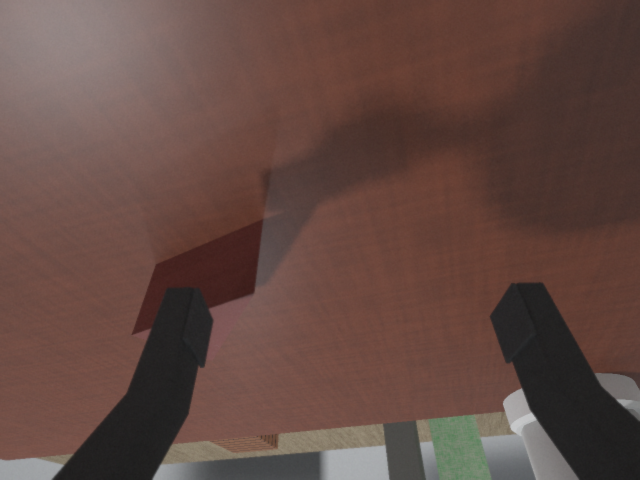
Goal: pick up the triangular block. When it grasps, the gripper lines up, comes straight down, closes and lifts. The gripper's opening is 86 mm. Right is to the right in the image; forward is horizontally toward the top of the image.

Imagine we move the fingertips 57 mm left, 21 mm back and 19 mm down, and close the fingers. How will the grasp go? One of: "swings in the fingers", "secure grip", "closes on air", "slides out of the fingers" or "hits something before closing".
secure grip

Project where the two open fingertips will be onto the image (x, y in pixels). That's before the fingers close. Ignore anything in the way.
(73, 292) and (307, 288)
